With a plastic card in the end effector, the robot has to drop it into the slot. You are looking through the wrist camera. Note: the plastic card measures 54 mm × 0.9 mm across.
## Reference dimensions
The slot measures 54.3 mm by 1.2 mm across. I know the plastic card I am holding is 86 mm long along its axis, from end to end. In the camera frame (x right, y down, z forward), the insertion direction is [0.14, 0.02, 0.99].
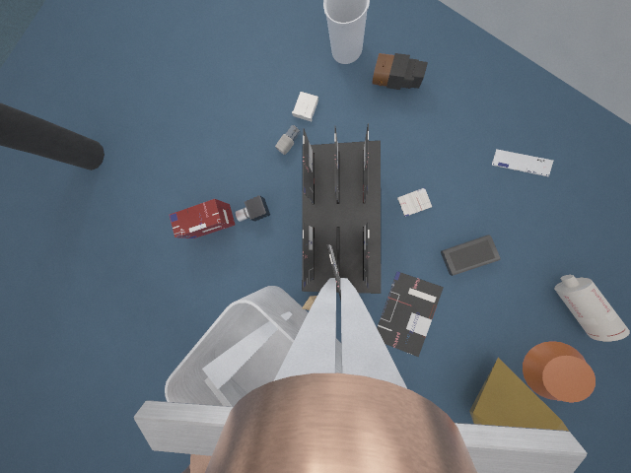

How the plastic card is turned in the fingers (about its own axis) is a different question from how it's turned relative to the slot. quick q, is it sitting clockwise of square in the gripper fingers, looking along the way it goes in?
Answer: no
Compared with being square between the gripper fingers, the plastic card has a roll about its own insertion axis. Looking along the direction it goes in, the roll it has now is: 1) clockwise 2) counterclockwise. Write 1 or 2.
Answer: 2
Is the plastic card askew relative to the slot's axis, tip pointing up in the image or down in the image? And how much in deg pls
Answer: 0 deg
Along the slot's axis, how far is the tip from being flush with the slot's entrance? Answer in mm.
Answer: Hard to tell from nearly end-on: about 0 to 7 mm. A side view would help.
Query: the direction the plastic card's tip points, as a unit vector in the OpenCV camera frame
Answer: [0.10, 0.02, 1.00]
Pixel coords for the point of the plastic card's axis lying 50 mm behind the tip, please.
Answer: [337, 277]
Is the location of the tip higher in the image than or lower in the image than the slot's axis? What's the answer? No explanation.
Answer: Lower
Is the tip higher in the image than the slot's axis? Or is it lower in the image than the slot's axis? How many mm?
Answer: Lower, 18 mm
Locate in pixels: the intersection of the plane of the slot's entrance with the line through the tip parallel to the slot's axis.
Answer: [338, 271]
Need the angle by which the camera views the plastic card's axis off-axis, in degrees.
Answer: 6 deg
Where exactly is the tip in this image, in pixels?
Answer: [337, 271]
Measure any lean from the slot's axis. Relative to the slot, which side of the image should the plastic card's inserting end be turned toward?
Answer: Right
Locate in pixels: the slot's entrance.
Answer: [338, 253]
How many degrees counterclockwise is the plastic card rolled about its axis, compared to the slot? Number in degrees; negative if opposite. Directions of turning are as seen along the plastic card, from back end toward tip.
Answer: +14
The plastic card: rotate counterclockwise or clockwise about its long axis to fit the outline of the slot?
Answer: Clockwise
